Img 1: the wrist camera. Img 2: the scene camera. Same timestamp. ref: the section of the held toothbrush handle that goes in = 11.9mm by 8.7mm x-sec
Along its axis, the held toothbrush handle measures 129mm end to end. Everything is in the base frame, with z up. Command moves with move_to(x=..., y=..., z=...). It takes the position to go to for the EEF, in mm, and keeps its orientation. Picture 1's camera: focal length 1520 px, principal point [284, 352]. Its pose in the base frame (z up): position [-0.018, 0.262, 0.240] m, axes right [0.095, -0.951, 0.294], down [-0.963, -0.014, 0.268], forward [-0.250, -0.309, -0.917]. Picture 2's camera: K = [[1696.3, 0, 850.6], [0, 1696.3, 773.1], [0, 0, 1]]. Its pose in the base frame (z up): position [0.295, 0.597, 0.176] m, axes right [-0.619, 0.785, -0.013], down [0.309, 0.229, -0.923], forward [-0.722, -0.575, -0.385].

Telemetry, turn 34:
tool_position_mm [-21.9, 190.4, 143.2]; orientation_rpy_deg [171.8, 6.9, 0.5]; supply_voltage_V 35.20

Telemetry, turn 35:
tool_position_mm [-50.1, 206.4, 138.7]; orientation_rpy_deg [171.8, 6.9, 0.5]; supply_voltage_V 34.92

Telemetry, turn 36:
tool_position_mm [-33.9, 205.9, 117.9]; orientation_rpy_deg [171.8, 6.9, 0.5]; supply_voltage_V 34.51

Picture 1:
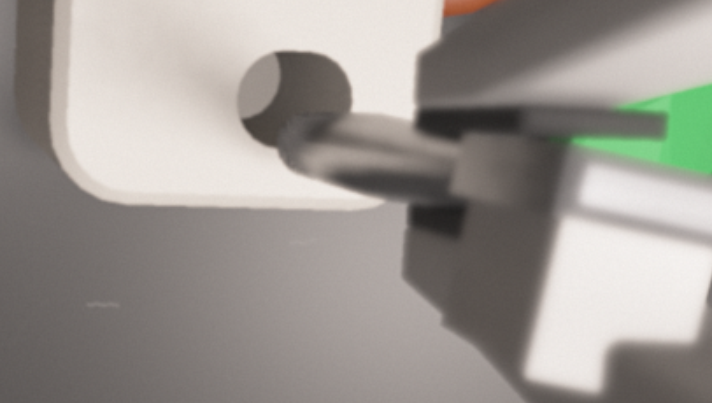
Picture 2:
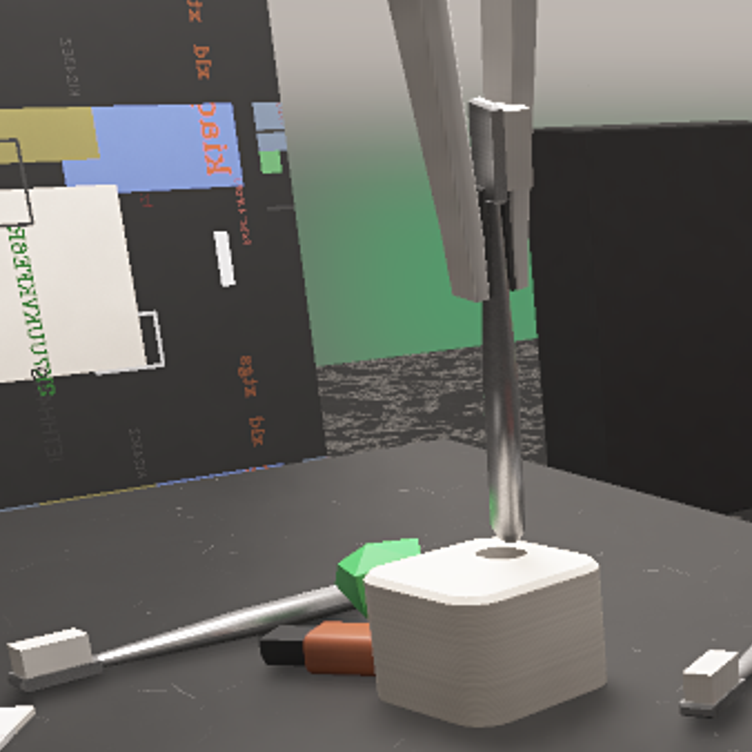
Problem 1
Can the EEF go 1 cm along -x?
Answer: move_to(x=-43.9, y=205.9, z=117.9)
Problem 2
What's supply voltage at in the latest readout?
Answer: 34.51 V
